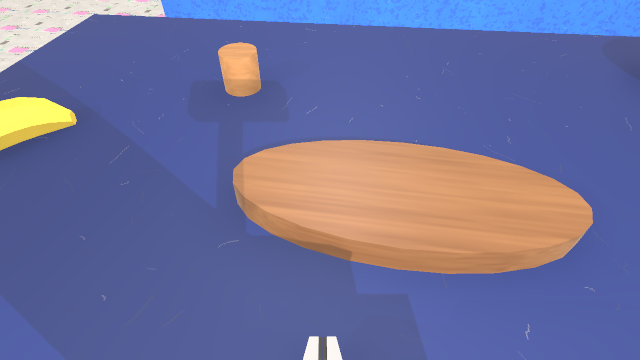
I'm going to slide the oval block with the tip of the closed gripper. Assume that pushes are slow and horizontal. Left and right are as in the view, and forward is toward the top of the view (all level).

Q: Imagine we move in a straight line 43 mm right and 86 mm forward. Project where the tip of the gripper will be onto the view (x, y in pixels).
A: (395, 207)

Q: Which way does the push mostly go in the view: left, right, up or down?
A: up

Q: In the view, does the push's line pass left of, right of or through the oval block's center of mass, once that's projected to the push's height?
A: Through it

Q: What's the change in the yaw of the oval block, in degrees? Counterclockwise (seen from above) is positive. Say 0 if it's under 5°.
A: 0
